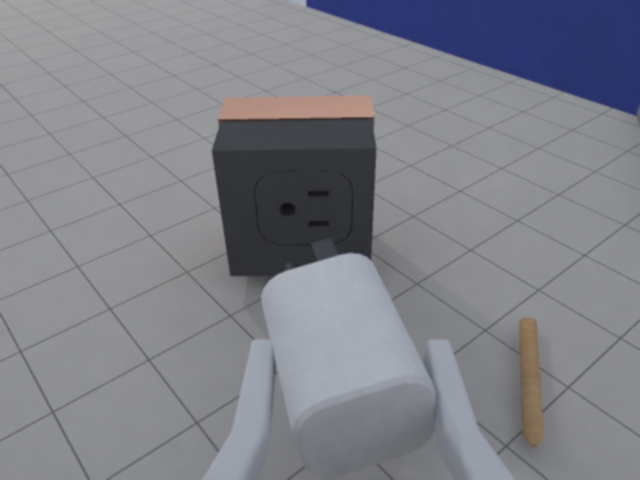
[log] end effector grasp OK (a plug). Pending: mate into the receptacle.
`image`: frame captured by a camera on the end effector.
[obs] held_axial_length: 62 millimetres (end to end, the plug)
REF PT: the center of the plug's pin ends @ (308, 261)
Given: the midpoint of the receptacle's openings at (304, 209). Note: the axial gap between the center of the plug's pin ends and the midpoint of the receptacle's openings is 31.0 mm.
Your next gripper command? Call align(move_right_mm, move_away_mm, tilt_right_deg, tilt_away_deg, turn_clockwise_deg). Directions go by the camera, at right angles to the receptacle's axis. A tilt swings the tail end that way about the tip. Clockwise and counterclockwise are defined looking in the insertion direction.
align(-2.0, 1.9, -14, 0, 9)

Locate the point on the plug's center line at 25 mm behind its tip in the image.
(328, 318)

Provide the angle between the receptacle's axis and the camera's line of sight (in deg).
34.3

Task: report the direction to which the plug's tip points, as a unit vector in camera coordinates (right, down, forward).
[-0.24, -0.59, 0.77]

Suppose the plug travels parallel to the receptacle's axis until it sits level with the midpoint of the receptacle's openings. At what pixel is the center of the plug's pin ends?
(309, 205)
